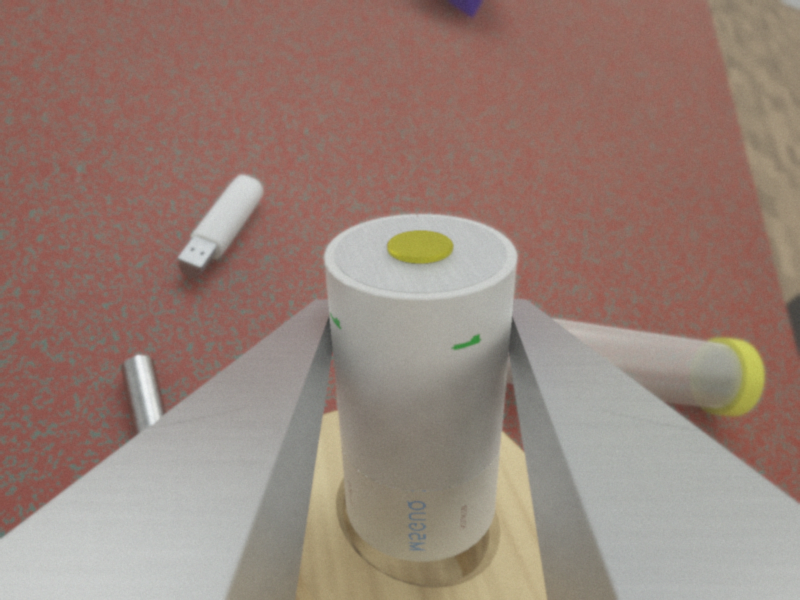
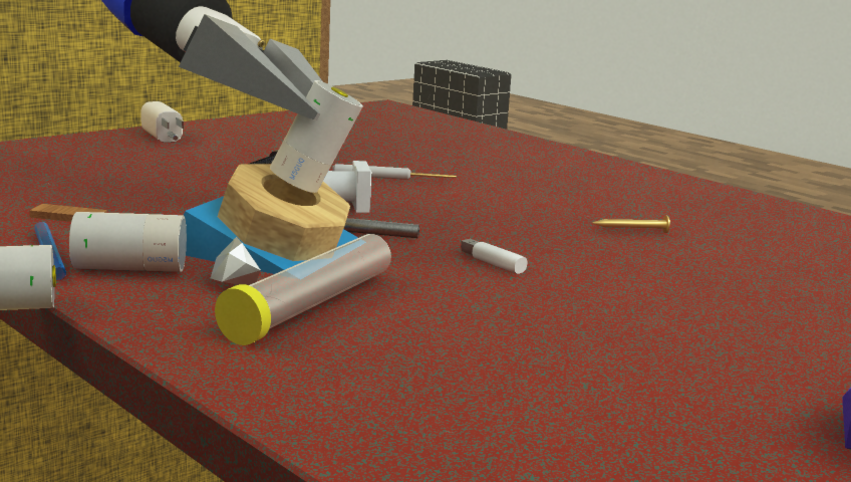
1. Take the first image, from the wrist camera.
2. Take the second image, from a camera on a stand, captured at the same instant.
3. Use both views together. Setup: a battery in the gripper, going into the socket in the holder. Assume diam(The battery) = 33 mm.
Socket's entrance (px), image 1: (419, 511)
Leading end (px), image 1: (420, 498)
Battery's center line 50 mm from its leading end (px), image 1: (420, 304)
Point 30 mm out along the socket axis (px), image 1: (452, 412)
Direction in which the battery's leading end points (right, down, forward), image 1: [0.02, 0.86, 0.50]
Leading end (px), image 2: (293, 179)
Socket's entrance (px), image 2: (291, 189)
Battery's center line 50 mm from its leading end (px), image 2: (330, 108)
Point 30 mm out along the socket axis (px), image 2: (306, 147)
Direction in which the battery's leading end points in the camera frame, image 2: [-0.48, 0.85, 0.21]
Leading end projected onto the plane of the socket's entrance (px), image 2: (290, 188)
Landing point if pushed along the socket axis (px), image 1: (414, 517)

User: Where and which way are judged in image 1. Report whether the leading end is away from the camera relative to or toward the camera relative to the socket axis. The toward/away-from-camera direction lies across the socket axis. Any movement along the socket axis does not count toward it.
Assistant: Toward

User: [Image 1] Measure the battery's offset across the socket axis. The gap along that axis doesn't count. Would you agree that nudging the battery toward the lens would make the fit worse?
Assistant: Yes

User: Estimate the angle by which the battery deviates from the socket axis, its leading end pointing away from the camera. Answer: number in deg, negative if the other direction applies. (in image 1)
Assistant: 4

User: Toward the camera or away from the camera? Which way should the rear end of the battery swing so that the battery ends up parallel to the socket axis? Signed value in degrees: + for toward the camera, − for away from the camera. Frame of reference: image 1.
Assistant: -4
